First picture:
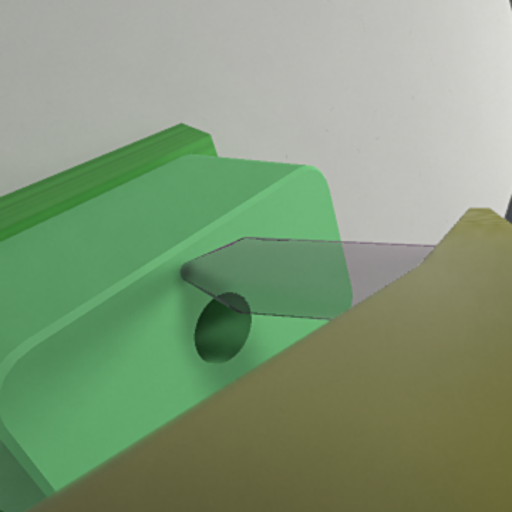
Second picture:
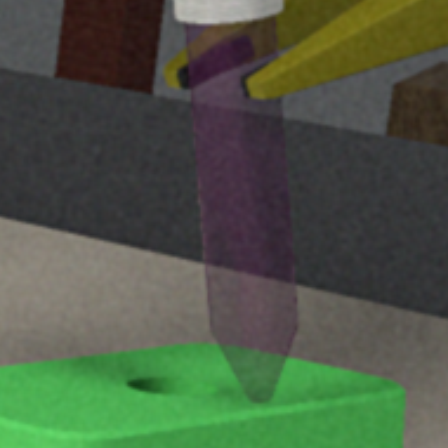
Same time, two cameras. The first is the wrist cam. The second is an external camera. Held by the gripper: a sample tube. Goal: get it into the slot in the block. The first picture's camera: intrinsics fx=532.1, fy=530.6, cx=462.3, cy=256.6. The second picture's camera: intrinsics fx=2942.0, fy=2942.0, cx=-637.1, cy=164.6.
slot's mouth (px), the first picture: [224, 328]
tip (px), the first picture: [186, 271]
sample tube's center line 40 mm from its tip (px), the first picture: [357, 281]
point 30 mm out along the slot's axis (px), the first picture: [327, 352]
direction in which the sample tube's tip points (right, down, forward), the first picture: [-0.98, -0.05, 0.21]
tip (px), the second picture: [260, 399]
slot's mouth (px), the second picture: [172, 386]
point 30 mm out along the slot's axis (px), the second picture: [178, 237]
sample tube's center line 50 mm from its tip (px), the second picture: [240, 150]
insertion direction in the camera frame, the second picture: [-0.01, 0.99, 0.13]
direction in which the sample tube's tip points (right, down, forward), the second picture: [0.14, 0.97, 0.21]
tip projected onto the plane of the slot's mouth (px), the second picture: [259, 402]
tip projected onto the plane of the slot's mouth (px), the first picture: [185, 271]
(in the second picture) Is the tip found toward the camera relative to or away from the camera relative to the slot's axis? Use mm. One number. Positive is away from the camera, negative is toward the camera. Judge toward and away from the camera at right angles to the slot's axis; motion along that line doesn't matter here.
-10
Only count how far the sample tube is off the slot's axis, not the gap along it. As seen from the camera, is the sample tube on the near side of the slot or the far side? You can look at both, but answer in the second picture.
near
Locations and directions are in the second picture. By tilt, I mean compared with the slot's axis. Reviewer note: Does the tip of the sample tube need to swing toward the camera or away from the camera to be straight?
The tip needs to swing 7° toward the camera.
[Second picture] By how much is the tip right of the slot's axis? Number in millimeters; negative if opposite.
17
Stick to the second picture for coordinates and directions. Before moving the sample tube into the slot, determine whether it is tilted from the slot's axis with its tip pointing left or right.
right
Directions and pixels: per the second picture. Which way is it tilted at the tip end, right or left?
right
